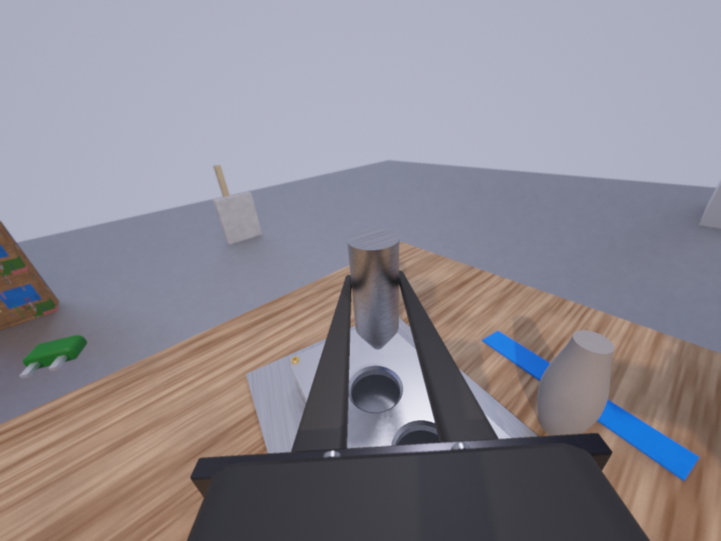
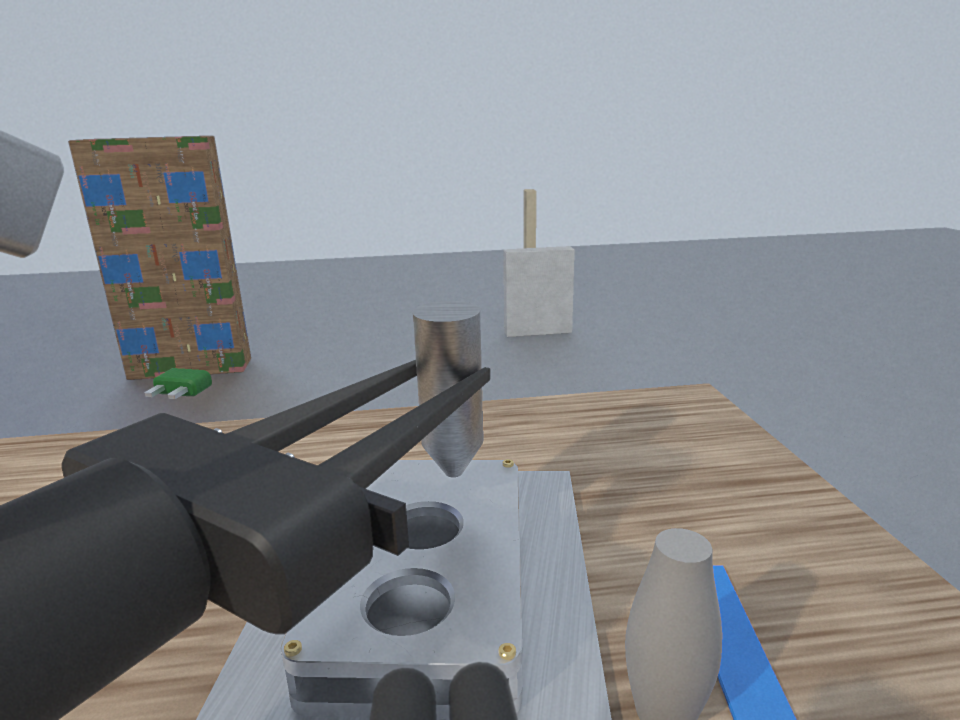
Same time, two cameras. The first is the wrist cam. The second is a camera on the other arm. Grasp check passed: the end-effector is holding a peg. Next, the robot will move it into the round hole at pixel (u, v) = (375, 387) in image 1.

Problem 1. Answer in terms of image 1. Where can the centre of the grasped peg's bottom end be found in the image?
(377, 345)
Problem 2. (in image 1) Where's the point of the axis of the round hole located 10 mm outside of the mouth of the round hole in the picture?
(374, 377)
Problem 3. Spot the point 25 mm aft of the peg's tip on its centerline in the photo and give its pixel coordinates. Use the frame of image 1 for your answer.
(376, 318)
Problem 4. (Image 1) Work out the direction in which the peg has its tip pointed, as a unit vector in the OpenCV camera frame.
[0.06, 0.86, 0.50]
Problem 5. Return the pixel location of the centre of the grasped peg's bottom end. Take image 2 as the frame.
(453, 472)
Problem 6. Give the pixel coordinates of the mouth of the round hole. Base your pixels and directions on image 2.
(423, 523)
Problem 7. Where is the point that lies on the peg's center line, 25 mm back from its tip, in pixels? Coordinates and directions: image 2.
(451, 427)
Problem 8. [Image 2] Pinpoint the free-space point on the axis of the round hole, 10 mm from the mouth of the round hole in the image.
(422, 506)
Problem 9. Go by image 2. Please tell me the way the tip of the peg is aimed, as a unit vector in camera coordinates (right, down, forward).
[0.02, 0.92, 0.38]
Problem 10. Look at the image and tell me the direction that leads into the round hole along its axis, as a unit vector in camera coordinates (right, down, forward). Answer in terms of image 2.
[0.02, 0.93, 0.36]
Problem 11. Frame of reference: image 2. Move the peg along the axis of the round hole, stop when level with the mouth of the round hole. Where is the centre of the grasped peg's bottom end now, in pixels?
(455, 504)
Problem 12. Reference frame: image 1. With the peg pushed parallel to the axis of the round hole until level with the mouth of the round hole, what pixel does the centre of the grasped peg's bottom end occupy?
(378, 363)
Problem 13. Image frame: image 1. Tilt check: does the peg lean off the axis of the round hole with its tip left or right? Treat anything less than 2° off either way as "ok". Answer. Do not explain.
ok
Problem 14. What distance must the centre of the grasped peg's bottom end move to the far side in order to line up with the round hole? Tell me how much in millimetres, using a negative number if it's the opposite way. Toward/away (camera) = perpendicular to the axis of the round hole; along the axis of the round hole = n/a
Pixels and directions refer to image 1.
-21.1
